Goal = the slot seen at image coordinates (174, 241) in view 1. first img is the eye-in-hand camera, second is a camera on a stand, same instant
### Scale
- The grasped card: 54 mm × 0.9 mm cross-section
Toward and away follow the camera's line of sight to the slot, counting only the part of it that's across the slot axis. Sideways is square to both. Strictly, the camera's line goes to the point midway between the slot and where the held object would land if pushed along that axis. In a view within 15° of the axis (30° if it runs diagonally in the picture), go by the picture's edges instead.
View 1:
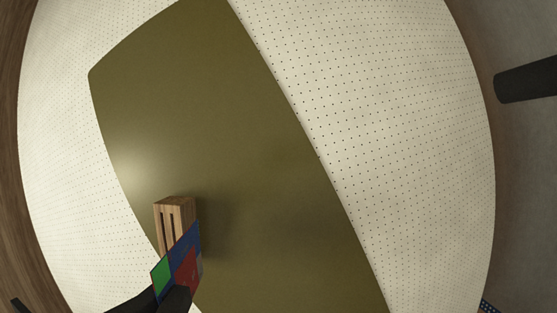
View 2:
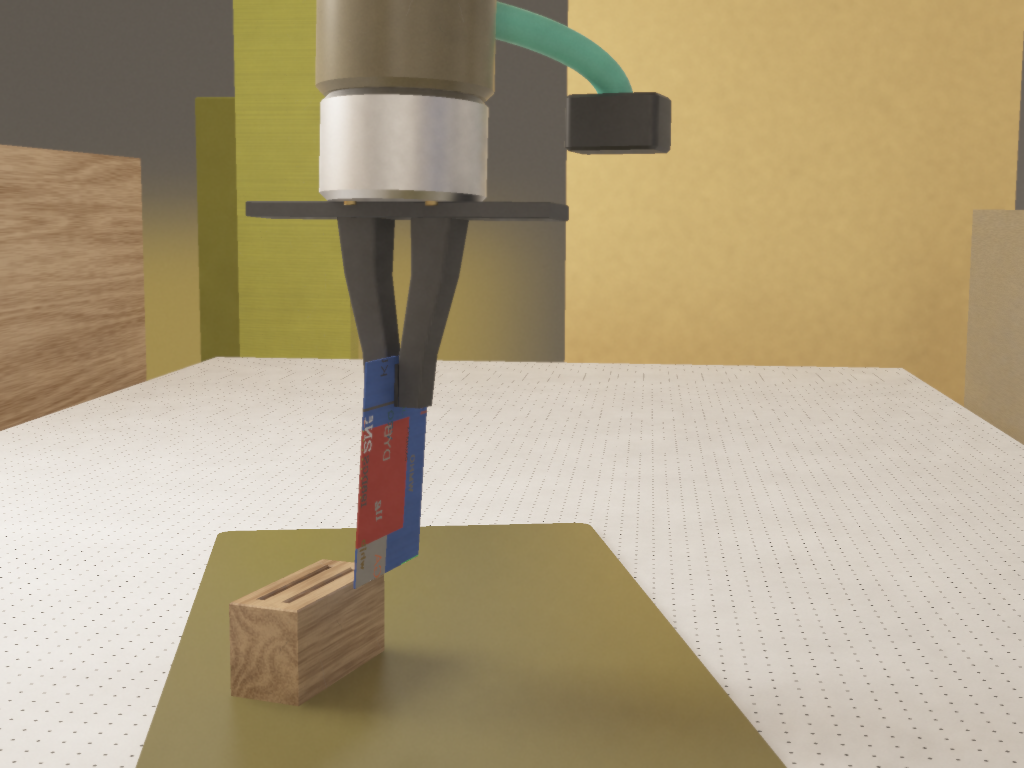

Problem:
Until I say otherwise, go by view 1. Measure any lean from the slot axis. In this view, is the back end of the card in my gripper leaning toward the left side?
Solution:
No
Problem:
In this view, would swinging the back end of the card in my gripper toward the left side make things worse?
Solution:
No
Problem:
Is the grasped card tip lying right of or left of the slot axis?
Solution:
right
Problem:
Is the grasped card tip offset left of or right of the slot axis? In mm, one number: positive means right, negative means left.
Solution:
+19.9
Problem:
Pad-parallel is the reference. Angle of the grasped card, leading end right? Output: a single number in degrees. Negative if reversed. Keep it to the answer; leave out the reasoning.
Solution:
-4.0
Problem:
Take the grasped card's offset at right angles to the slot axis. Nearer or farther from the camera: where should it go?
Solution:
farther
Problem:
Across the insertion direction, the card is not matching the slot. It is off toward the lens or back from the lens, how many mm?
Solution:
Toward the lens, 20.6 mm.
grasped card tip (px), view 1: (200, 247)
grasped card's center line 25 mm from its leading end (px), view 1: (191, 261)
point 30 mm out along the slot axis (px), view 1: (159, 255)
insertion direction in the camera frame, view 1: [-0.01, -0.03, 1.00]
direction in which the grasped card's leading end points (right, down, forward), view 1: [-0.08, -0.04, 1.00]
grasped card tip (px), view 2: (387, 571)
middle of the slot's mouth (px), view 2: (321, 584)
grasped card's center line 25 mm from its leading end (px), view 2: (390, 509)
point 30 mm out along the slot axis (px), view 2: (320, 510)
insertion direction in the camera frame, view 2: [-0.01, 0.99, 0.13]
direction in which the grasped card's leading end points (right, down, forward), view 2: [-0.07, 0.99, 0.15]
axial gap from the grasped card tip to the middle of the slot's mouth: 7.8 mm
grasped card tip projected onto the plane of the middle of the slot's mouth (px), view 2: (387, 590)
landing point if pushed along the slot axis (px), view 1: (202, 244)
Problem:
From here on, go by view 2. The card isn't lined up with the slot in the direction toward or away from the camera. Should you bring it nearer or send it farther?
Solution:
Farther
